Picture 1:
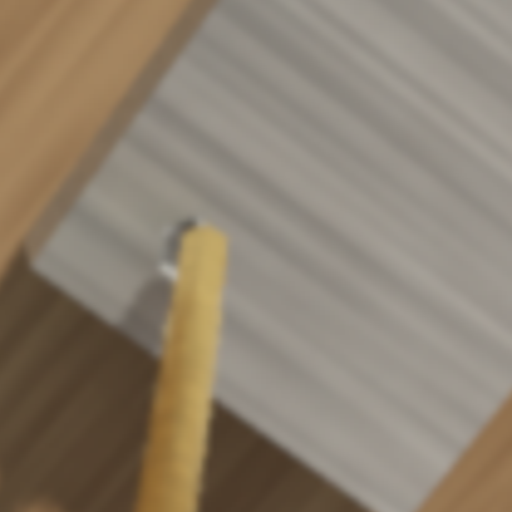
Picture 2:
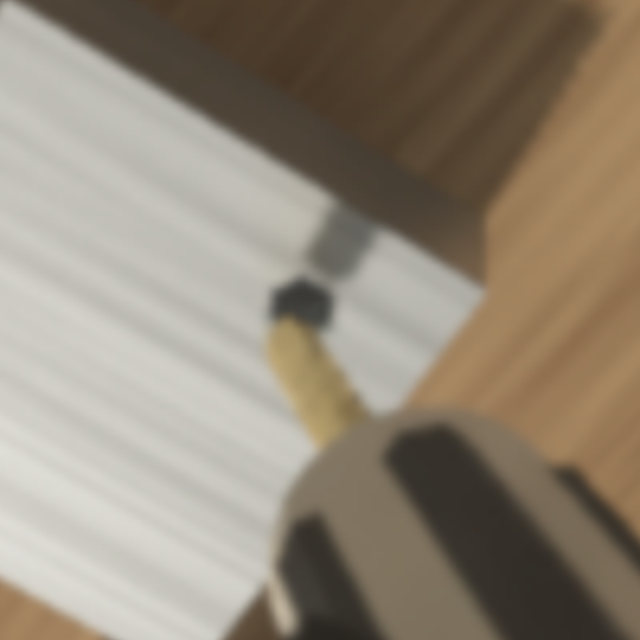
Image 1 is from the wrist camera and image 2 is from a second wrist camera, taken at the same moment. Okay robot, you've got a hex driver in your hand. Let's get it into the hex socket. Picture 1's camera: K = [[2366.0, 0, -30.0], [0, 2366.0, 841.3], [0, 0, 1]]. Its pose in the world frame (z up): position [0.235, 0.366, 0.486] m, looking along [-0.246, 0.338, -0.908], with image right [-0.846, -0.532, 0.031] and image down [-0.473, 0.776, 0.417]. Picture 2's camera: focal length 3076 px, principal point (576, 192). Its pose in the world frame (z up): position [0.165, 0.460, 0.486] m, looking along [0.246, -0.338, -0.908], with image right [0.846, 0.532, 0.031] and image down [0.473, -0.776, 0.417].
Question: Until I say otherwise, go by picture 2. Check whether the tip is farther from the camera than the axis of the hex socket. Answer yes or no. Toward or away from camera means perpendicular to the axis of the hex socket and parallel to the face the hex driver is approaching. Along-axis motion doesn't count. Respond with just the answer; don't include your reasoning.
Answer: yes
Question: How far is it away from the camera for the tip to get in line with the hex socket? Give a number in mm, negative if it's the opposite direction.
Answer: -1
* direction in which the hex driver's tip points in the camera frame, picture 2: [-0.20, -0.13, 0.97]
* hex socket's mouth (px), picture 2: (302, 308)
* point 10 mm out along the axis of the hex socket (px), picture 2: (293, 386)
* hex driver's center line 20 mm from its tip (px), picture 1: (182, 395)
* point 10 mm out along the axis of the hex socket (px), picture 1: (208, 280)
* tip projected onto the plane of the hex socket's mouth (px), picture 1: (200, 238)
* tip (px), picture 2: (290, 344)
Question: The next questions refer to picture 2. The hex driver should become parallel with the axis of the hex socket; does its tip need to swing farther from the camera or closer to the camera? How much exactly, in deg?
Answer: 18° closer
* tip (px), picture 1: (205, 245)
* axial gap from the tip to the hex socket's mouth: 3 mm
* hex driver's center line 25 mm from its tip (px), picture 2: (344, 430)
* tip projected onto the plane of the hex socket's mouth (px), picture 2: (292, 322)
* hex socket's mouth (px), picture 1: (190, 251)
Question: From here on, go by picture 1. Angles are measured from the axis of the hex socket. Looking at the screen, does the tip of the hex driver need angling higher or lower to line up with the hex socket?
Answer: Lower
